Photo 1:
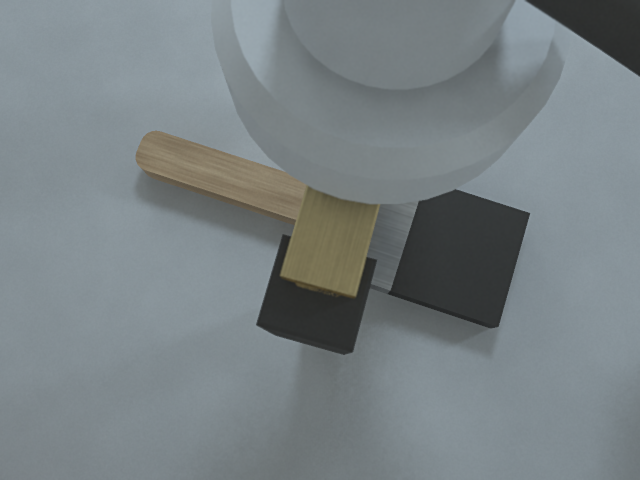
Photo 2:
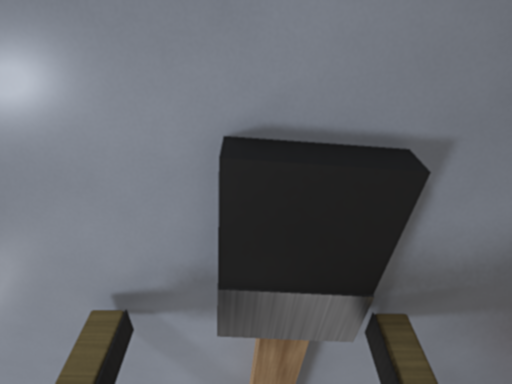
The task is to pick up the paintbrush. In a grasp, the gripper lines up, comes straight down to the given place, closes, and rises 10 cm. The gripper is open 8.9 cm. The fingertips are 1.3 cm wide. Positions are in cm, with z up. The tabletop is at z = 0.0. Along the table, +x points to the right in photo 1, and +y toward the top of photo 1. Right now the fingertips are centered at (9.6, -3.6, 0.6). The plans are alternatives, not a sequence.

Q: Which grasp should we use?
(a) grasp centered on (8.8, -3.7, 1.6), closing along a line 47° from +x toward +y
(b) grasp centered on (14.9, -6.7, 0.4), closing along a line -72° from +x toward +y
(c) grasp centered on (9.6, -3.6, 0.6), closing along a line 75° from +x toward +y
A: (c)

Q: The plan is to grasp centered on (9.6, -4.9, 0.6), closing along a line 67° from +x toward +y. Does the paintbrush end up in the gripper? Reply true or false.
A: true

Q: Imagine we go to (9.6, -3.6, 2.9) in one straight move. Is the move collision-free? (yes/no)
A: yes

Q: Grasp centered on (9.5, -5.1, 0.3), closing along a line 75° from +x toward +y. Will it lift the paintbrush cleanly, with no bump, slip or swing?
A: Yes

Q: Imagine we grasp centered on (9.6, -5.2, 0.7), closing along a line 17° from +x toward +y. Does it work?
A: No.

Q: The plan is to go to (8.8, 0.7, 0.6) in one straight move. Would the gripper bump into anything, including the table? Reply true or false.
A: true

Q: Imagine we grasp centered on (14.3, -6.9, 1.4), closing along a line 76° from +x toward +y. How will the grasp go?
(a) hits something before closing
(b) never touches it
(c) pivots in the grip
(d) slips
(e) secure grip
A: b

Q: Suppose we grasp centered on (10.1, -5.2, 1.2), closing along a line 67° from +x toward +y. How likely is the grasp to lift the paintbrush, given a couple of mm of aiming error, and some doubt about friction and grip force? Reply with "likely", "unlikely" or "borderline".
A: borderline
